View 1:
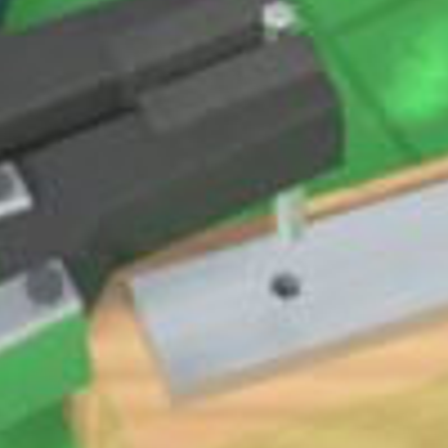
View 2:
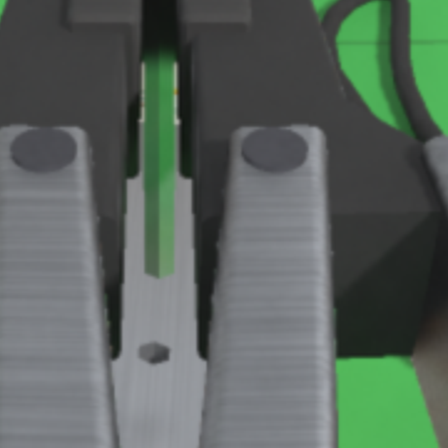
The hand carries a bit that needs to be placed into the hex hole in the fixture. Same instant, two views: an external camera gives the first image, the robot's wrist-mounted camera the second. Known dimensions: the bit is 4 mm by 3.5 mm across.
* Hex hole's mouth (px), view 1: [285, 286]
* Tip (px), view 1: [292, 231]
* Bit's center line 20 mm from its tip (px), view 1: [286, 146]
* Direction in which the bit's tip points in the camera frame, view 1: [0.03, 0.55, 0.84]
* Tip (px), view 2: [159, 269]
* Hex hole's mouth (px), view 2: [154, 353]
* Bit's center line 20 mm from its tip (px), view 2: [159, 135]
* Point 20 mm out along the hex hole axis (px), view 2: [163, 227]
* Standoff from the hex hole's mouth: 14 mm
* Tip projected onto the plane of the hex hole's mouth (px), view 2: [153, 353]
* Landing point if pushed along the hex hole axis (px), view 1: [285, 285]

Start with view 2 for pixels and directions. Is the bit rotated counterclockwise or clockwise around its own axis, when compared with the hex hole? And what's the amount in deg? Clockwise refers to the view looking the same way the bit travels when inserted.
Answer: Unclear from this view: somewhere between 10° clockwise and 17° counterclockwise. A closer look or another angle would help.

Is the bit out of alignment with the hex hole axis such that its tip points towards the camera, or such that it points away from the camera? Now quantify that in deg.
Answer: 5° away

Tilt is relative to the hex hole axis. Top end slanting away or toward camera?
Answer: toward

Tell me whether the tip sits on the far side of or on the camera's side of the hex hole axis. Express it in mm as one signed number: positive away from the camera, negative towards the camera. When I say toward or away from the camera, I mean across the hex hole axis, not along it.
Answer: 0
